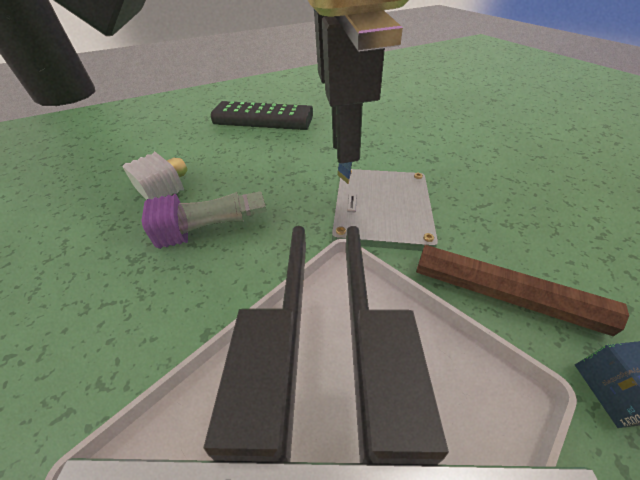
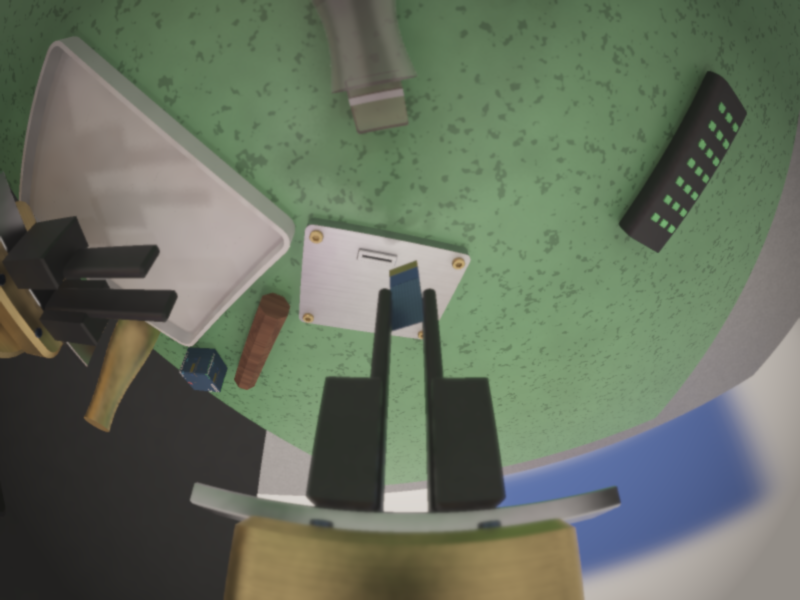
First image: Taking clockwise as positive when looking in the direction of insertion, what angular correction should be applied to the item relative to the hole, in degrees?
40.5°
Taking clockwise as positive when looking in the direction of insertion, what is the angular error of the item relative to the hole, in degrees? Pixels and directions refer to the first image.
-40.5°
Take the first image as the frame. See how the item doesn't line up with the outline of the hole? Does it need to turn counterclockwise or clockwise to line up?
clockwise
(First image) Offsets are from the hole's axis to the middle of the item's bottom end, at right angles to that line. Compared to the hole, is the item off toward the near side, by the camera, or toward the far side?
Toward the far side, 10.1 mm.
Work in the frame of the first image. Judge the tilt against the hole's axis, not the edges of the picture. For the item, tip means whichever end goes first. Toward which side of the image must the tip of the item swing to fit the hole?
Right
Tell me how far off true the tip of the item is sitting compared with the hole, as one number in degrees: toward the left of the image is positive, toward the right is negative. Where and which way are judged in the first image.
5.2°
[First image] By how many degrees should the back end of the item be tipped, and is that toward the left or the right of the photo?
5.2°, toward the left.
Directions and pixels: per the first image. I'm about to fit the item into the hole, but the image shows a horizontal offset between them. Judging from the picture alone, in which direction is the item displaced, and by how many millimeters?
Left, 7.6 mm.
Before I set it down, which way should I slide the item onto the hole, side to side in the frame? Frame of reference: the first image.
Right
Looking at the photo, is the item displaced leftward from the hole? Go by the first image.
Yes
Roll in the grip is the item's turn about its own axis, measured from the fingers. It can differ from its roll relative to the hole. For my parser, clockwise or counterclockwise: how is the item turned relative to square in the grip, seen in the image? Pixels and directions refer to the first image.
counterclockwise
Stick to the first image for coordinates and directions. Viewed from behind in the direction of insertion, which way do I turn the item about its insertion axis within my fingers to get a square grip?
Clockwise
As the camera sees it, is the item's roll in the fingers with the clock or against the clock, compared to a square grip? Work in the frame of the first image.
against the clock
